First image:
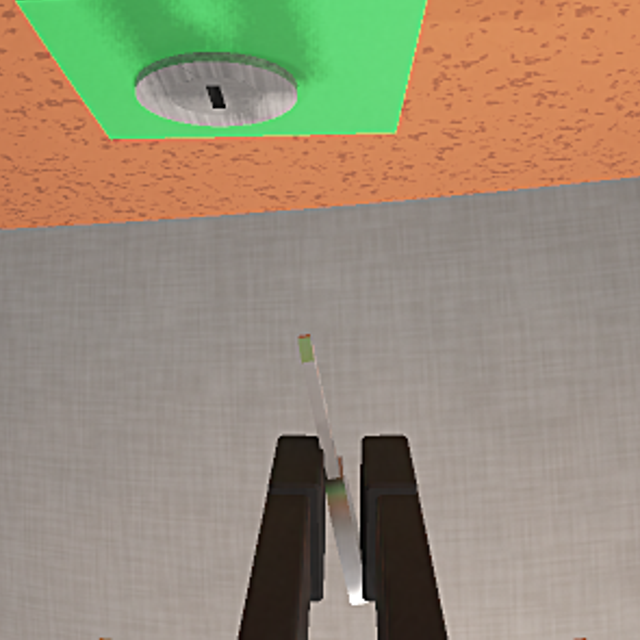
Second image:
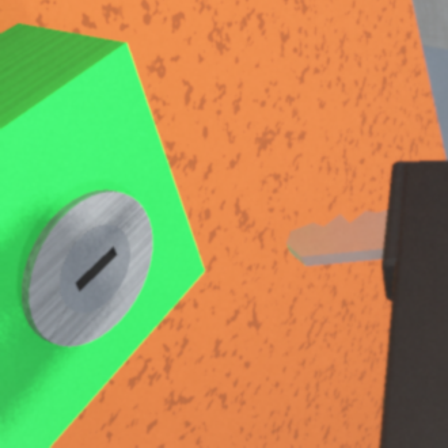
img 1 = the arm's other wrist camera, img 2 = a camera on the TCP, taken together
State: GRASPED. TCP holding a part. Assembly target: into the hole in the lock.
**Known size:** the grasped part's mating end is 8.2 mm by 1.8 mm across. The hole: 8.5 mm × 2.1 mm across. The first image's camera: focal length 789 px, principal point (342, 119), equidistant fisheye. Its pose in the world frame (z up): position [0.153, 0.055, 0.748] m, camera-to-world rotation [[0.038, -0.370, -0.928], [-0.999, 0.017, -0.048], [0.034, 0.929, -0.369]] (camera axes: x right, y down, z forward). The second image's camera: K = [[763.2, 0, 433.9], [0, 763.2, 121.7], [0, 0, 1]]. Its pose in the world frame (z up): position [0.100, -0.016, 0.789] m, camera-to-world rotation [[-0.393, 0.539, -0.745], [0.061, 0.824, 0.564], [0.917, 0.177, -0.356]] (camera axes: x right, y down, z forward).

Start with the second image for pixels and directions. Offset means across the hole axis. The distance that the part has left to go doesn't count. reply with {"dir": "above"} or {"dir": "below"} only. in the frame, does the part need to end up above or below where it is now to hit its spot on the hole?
{"dir": "below"}
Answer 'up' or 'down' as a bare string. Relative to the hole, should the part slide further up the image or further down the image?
down
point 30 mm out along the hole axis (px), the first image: (212, 293)
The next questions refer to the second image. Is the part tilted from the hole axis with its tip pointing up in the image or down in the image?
down
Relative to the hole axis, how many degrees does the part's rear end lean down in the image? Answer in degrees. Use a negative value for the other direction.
-19
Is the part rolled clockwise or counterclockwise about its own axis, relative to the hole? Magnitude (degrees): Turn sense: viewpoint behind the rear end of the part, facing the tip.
1° counterclockwise
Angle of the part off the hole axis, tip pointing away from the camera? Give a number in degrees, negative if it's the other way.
-2
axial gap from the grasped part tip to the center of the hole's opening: 36 mm
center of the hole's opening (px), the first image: (216, 97)
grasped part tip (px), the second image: (290, 241)
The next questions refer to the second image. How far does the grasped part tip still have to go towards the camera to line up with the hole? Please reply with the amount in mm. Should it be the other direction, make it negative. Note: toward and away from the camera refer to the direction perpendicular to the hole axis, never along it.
-7
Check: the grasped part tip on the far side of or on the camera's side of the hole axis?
camera's side
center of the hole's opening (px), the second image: (96, 268)
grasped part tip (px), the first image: (304, 336)
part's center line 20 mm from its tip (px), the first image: (331, 462)
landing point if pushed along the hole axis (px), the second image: (94, 188)
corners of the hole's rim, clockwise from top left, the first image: (205, 85), (219, 85), (226, 107), (213, 107)
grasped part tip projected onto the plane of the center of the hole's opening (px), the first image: (299, 107)
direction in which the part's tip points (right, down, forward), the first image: [-0.20, -0.98, 0.08]
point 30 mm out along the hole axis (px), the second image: (253, 318)
